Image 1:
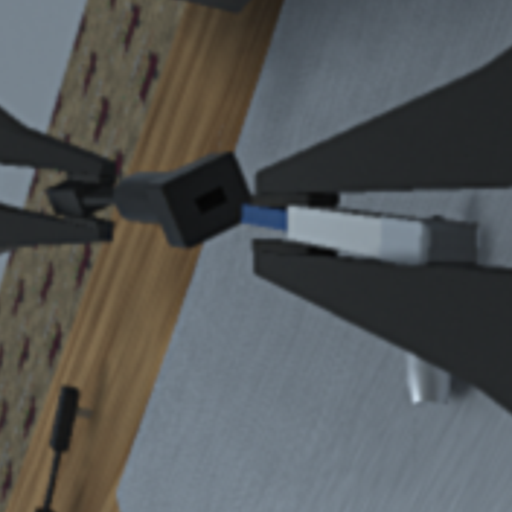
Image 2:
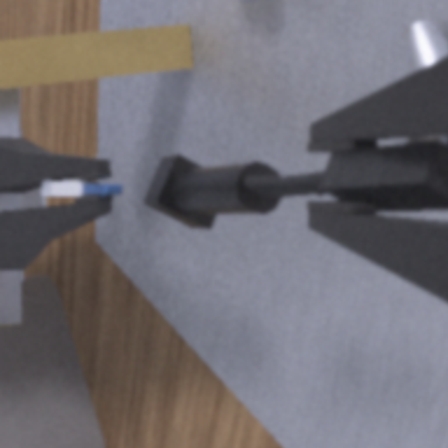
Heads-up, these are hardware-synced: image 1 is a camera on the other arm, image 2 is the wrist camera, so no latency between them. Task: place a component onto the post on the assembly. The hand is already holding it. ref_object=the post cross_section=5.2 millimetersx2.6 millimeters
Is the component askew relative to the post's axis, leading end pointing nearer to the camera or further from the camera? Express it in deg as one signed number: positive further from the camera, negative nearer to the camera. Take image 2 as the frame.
+1
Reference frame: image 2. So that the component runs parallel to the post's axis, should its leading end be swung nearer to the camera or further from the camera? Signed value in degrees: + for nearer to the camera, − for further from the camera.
+1
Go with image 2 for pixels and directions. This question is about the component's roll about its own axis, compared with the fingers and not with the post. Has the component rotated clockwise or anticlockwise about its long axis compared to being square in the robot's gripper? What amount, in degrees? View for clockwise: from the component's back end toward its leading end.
clockwise, 25°
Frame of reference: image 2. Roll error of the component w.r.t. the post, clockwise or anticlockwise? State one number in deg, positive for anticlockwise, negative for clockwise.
-25
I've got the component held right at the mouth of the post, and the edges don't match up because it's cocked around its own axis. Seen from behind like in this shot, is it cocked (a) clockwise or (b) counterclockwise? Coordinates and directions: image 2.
a
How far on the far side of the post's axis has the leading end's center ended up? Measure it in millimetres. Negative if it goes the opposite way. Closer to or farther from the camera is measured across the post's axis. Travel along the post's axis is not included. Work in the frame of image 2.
+4.1
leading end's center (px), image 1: [211, 200]
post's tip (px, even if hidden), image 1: [257, 214]
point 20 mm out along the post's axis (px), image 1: [209, 206]
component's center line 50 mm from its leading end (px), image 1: [122, 196]
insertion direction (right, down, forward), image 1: [0.22, 0.06, -0.97]
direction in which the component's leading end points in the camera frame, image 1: [0.25, 0.03, -0.97]
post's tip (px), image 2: [114, 189]
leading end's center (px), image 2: [178, 193]
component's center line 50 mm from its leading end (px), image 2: [288, 186]
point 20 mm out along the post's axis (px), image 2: [145, 189]
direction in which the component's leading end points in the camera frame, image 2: [-0.36, 0.04, 0.93]
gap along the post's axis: 30.2 mm
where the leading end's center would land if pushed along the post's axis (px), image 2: [129, 191]
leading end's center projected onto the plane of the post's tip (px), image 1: [282, 210]
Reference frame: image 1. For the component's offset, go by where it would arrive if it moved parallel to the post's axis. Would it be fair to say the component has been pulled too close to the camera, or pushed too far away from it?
pushed
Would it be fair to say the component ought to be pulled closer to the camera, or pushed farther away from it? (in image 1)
pulled
